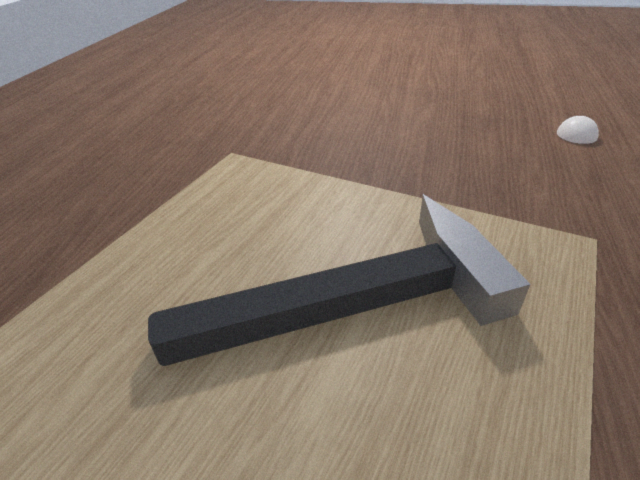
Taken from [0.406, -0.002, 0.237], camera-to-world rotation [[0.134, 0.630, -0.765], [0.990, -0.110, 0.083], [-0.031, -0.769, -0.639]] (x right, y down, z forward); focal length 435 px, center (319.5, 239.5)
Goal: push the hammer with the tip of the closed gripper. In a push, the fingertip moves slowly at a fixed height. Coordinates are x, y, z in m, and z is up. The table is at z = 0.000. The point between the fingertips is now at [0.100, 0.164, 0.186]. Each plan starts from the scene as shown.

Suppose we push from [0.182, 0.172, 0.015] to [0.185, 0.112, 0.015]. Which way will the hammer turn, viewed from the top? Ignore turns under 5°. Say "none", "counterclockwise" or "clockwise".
none

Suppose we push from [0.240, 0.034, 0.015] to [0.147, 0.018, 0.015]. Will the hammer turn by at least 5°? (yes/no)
yes

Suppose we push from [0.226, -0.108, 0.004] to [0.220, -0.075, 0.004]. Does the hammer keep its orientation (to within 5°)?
Yes.

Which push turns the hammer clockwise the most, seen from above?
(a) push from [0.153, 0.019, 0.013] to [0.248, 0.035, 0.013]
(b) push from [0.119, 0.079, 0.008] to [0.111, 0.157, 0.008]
(b)

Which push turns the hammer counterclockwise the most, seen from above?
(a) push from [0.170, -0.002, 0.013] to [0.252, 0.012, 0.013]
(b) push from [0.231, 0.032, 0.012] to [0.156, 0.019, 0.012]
(a)

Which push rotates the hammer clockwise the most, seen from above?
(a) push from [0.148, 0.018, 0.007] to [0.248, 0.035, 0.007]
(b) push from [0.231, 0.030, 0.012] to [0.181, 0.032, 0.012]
(b)
